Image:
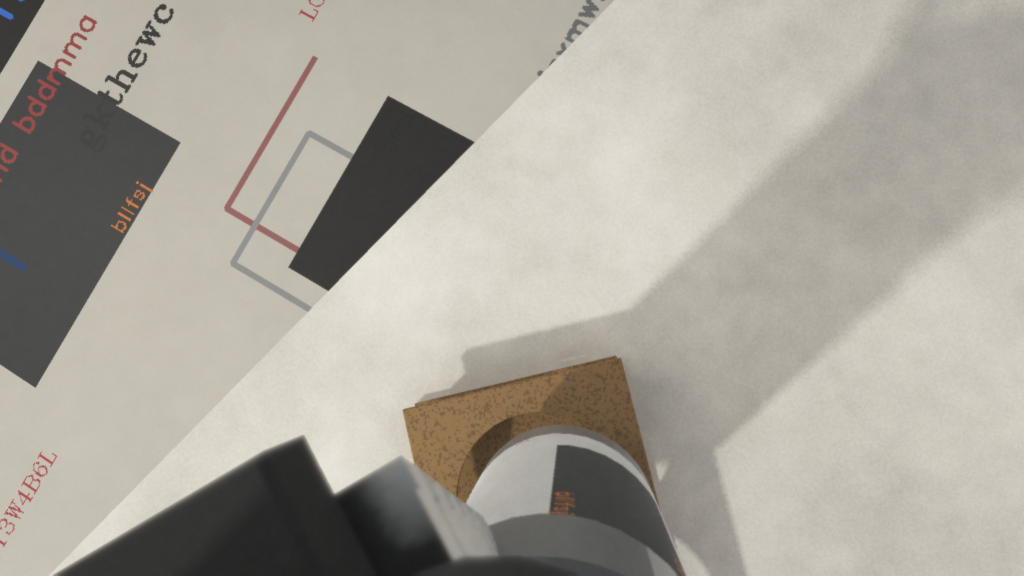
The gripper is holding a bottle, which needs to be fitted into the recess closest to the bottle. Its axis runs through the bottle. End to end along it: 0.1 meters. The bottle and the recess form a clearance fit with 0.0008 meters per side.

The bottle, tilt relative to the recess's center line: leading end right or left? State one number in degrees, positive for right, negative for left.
1
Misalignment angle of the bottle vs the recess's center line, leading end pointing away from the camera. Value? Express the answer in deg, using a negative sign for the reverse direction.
-3
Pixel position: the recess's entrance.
(541, 499)
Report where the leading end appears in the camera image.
(563, 514)
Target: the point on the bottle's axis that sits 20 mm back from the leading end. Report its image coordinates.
(561, 543)
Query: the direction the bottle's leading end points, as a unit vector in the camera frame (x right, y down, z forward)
[0.11, 0.03, 0.99]
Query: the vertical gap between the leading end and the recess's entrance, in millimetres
13.5
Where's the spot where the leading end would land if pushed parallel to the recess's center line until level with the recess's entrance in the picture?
(563, 500)
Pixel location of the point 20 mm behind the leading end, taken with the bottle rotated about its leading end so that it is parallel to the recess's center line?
(563, 539)
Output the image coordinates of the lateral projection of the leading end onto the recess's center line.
(539, 512)
